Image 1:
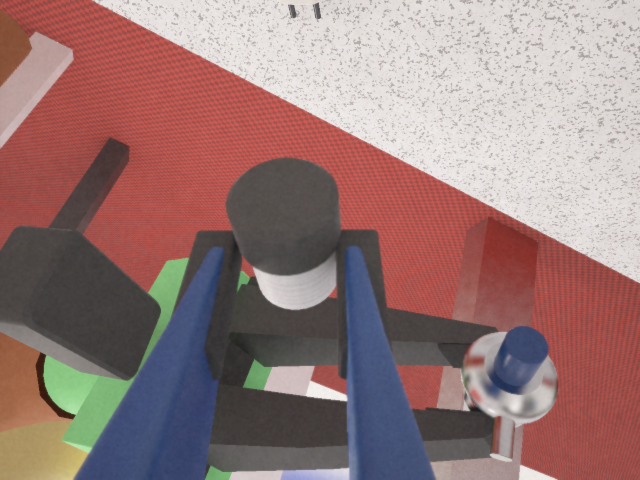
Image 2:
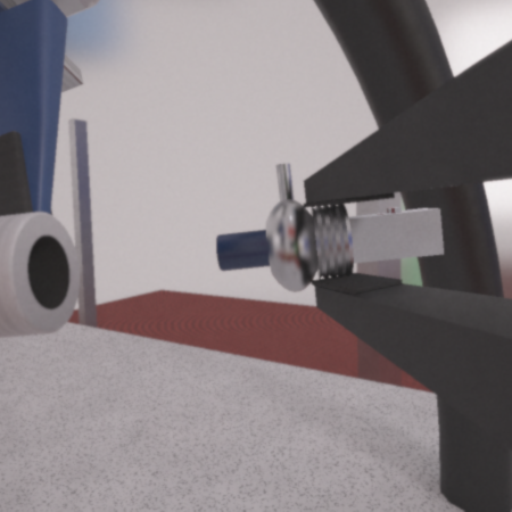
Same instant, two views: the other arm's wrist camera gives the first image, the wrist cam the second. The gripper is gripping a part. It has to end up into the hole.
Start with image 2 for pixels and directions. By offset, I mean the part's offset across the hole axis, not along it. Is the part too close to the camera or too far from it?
Too far
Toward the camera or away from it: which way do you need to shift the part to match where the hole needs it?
Toward
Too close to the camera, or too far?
Too far.
